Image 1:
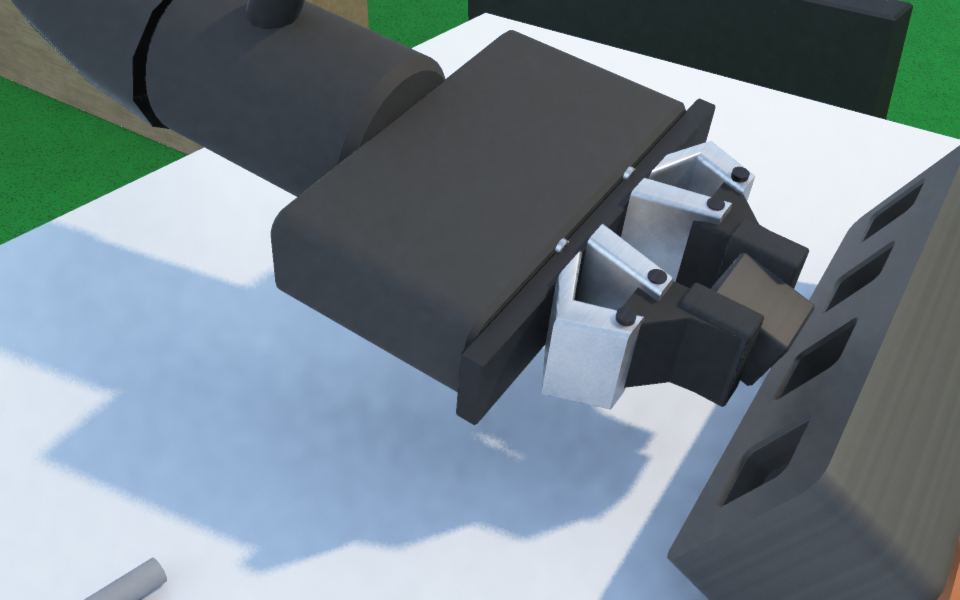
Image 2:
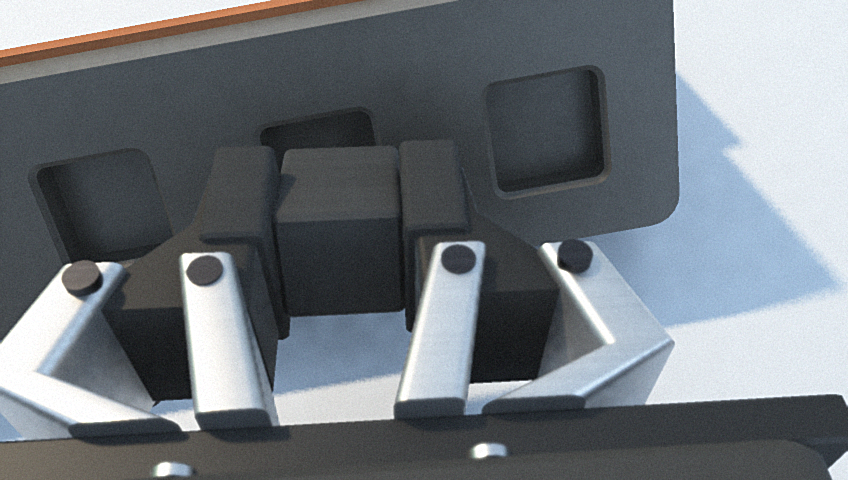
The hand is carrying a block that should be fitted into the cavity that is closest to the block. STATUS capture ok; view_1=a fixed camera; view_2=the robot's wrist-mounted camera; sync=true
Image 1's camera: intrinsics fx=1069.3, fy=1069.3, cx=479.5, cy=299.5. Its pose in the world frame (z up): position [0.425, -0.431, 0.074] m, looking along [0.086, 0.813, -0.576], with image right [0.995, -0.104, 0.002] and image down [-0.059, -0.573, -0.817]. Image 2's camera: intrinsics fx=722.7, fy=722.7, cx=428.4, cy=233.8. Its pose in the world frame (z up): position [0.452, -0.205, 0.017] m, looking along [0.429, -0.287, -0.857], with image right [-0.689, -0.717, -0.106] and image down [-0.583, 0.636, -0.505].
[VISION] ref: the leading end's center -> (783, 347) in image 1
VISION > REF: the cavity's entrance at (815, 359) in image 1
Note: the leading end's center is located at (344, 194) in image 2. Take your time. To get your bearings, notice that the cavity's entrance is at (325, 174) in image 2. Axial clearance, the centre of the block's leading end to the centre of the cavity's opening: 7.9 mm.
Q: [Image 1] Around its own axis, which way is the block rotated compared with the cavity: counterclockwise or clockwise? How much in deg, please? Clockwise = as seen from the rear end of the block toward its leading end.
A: clockwise, 8.8°
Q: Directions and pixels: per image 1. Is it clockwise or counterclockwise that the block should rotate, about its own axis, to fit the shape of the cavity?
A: counterclockwise
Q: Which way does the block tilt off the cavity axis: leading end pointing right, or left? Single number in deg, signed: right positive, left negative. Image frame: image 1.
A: 8.1
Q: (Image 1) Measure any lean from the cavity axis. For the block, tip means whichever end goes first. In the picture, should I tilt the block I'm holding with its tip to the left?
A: Yes
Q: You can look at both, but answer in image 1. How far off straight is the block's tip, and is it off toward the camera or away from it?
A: 6.3°, toward the camera
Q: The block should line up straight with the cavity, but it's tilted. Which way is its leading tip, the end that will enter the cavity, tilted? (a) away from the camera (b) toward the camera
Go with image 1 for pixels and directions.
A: b
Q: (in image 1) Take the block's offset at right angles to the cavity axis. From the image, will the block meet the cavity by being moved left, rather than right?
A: No
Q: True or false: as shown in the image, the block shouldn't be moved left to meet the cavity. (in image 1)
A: True
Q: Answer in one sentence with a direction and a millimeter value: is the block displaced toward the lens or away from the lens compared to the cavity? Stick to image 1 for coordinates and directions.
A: It is displaced 2 mm toward the lens.
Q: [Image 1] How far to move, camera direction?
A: 2 mm away from the camera.
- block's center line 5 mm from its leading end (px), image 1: (766, 334)
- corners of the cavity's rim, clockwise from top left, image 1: (797, 356), (856, 317), (835, 362), (773, 400)
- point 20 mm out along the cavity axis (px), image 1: (757, 300)
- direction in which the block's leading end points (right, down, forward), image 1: [0.78, 0.62, -0.13]
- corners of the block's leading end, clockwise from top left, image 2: (289, 151), (392, 147), (395, 233), (299, 237)
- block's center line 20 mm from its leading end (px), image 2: (341, 261)
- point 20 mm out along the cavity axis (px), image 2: (314, 215)
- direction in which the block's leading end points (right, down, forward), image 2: [-0.07, -0.55, 0.83]
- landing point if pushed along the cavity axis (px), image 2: (347, 179)
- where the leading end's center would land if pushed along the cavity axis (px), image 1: (806, 370)
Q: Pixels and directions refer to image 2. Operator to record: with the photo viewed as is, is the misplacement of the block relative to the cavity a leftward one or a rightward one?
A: Rightward
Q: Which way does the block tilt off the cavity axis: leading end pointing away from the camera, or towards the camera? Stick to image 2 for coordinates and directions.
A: towards
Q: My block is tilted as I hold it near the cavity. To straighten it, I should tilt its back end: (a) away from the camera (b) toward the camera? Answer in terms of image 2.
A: b
